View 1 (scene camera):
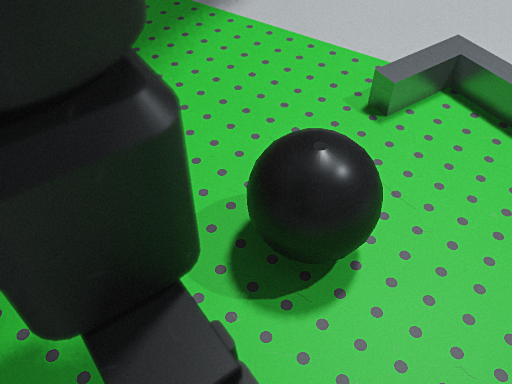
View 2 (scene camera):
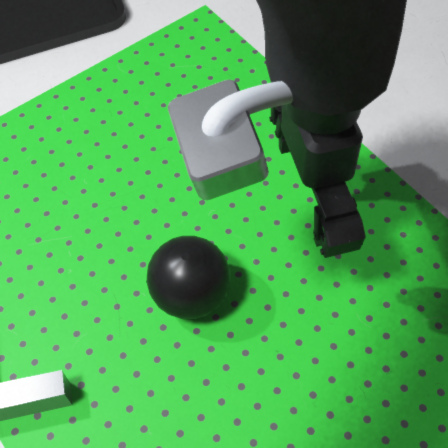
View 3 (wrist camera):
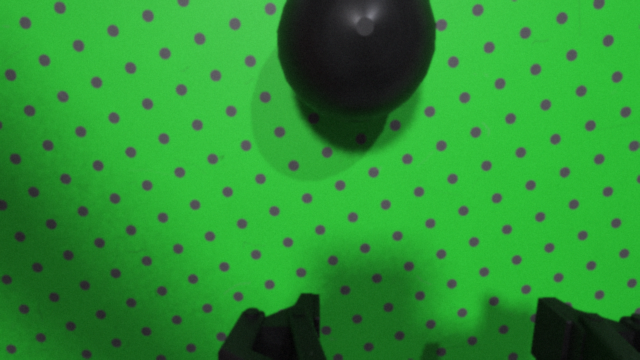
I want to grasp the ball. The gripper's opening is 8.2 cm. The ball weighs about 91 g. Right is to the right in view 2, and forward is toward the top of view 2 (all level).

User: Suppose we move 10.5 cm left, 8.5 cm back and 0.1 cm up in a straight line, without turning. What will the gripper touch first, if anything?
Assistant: Nothing
